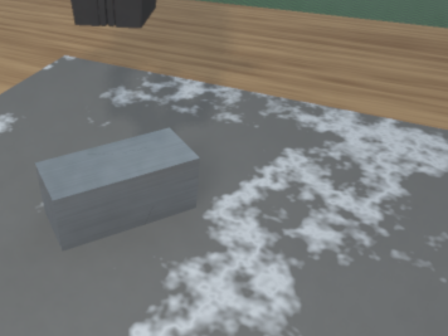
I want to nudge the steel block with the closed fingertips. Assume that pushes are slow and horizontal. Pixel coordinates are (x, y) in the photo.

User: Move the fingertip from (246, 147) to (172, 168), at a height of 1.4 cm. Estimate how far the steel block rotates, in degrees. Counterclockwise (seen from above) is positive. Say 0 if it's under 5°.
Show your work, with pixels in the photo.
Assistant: In the photo, it goes mostly left.
The center of mass is at (118, 186).
The push's line passes through the center of mass.
Pushing left, through the center of mass, slides it with almost no turn.
Answer: 0
